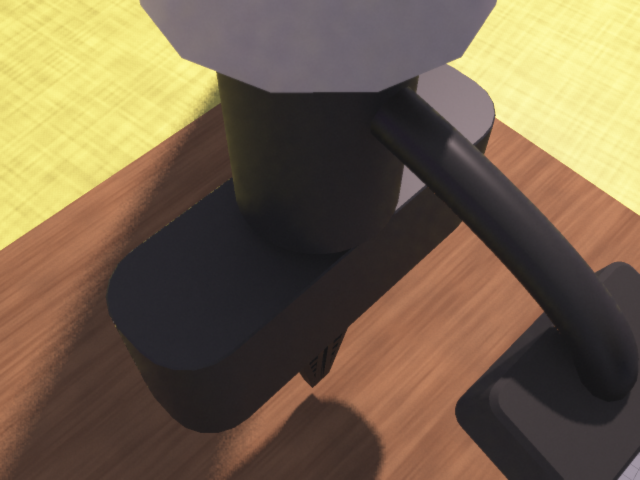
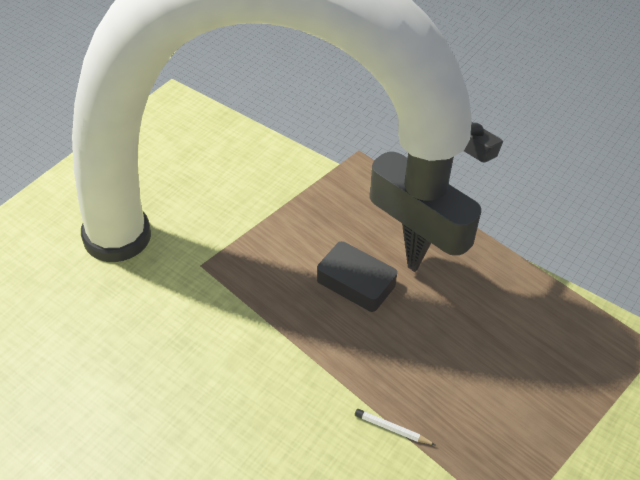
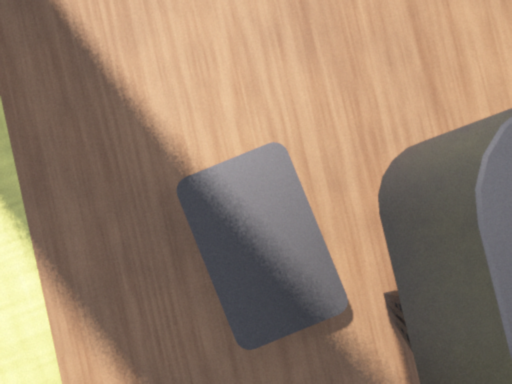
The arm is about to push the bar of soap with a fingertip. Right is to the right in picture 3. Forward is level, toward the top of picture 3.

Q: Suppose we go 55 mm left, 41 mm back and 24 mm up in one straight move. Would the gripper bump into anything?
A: No.
